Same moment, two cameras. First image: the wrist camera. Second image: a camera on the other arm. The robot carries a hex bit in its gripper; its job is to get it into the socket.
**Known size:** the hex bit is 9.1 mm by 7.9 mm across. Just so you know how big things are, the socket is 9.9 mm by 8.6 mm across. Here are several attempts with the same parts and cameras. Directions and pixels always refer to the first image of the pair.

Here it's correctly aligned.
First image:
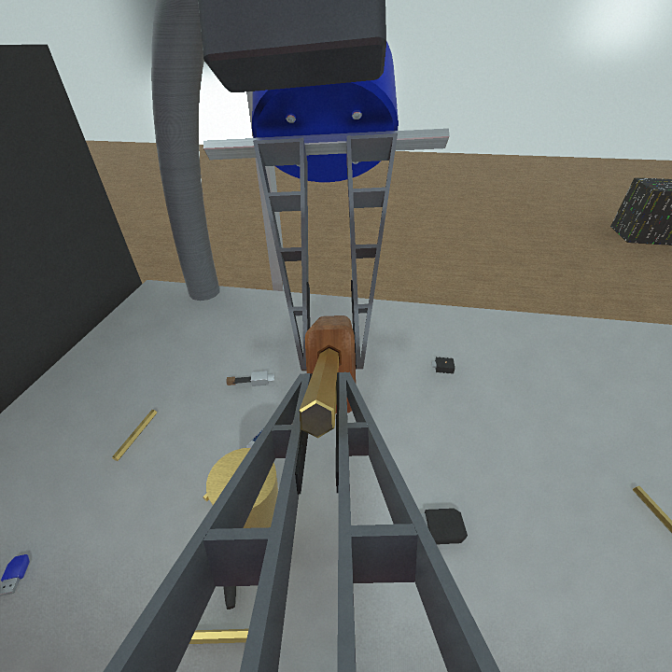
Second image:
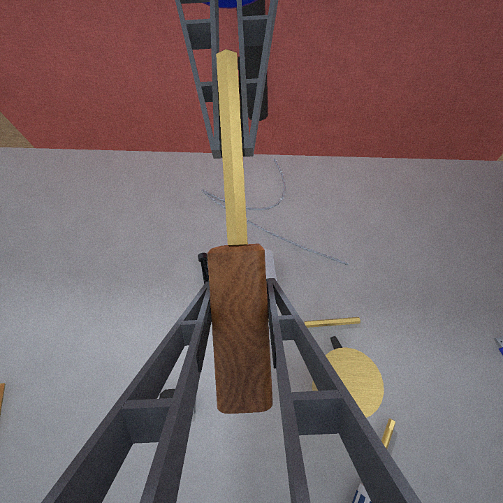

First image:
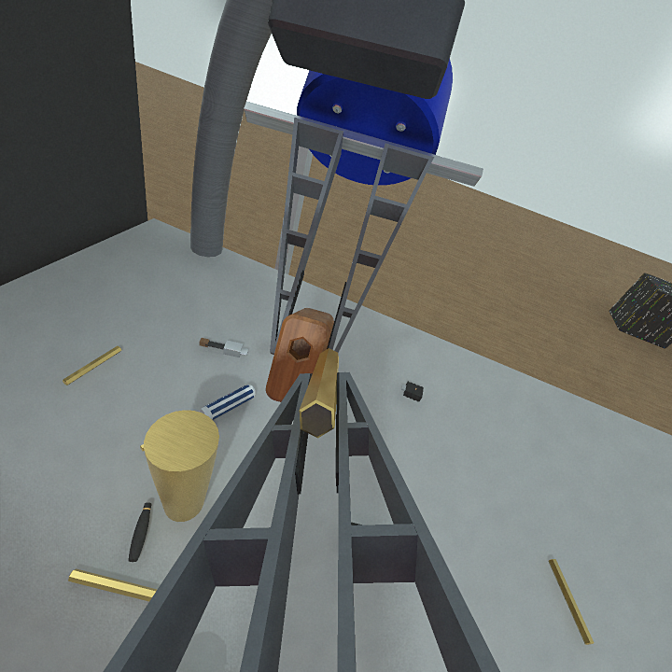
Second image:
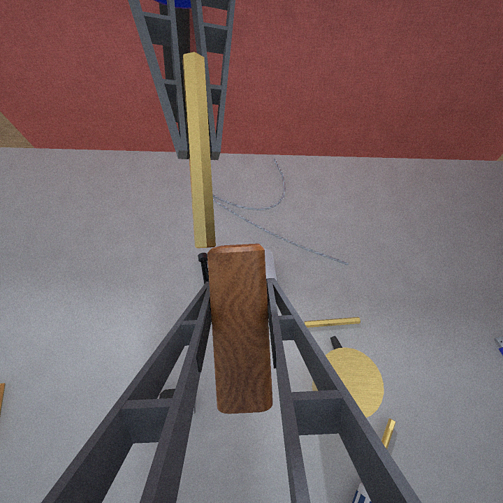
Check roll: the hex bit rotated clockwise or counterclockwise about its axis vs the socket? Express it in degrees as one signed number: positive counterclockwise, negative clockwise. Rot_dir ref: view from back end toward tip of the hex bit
18
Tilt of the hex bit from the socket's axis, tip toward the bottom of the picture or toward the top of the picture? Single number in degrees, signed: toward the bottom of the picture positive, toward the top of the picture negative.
0
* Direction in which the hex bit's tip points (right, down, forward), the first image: [0.02, -0.12, 0.99]

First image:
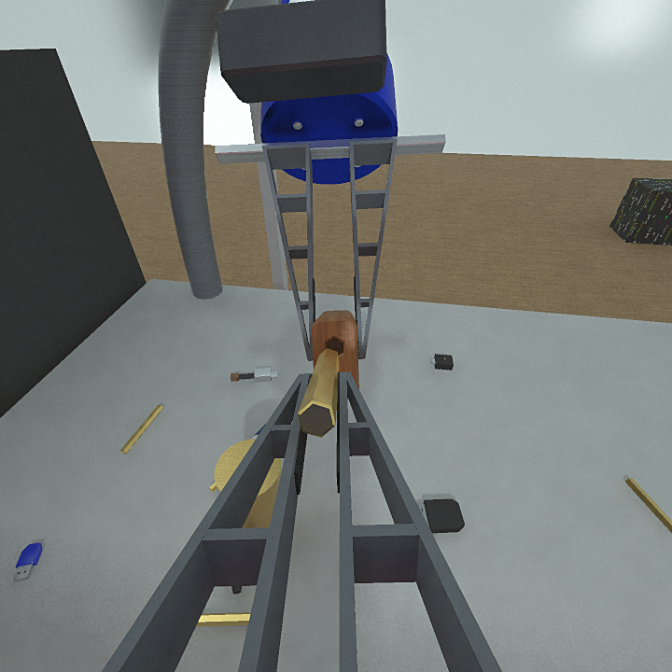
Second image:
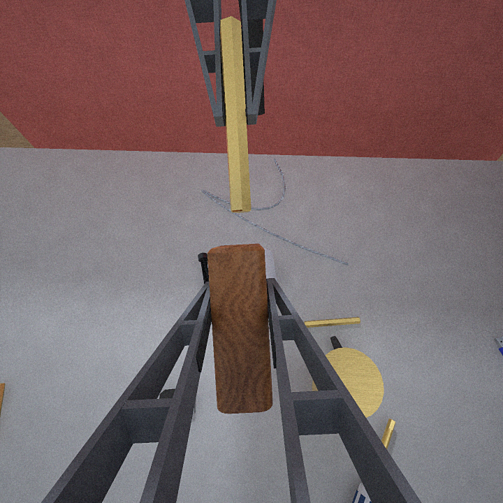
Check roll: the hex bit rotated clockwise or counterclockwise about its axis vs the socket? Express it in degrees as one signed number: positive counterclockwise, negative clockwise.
10
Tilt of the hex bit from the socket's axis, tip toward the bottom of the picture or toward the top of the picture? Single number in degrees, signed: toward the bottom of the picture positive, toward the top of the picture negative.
0
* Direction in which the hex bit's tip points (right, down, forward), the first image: [0.02, -0.12, 0.99]
